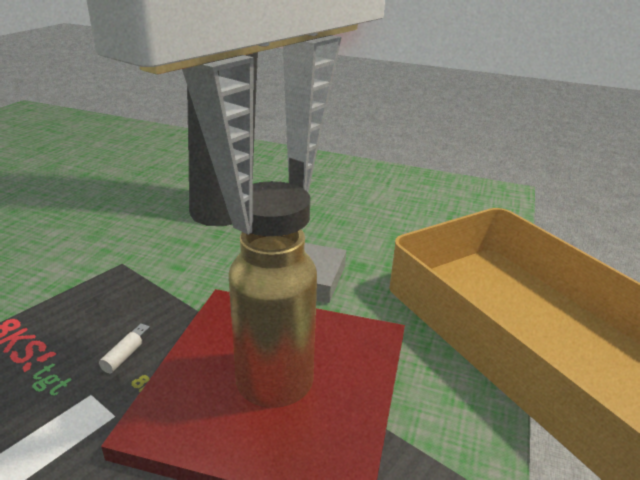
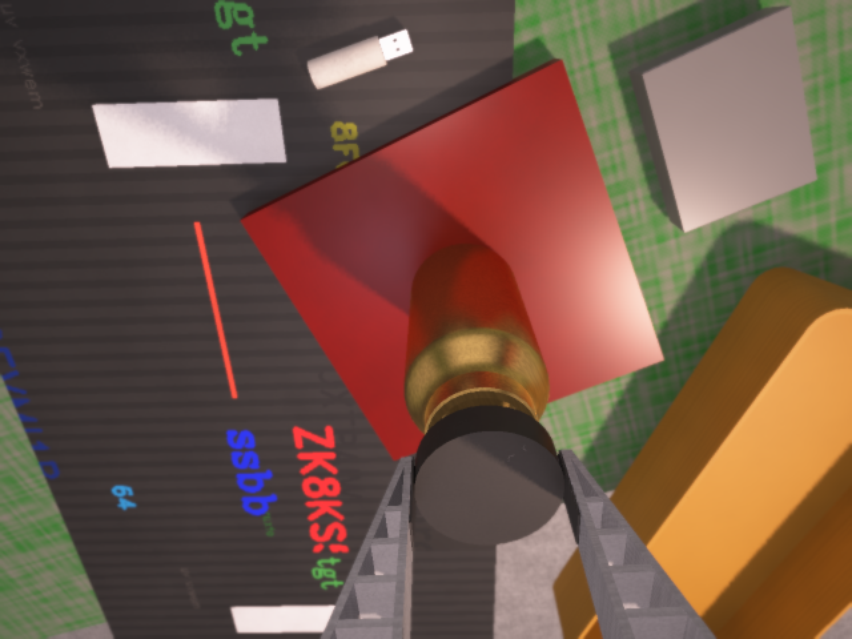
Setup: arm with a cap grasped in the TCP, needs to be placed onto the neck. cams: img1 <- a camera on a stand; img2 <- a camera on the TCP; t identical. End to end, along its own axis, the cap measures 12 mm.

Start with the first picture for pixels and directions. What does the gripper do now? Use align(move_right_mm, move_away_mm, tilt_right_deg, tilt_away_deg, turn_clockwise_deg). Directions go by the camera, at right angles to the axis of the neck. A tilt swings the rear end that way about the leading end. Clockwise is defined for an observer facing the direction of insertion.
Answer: align(0.0, 0.0, 0, 0, 0)
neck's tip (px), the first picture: (272, 235)
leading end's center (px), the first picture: (272, 217)
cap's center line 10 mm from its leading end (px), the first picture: (271, 200)
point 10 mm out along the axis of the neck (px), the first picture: (272, 219)
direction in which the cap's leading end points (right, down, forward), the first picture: [-0.04, 0.85, 0.52]
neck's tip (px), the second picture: (482, 437)
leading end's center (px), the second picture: (485, 462)
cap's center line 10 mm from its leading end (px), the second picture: (488, 486)
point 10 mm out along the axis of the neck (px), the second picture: (485, 458)
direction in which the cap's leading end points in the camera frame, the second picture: [0.01, -0.45, 0.89]
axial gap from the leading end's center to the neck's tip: 1.2 cm
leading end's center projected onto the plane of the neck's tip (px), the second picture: (482, 437)
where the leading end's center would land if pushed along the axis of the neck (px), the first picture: (272, 235)
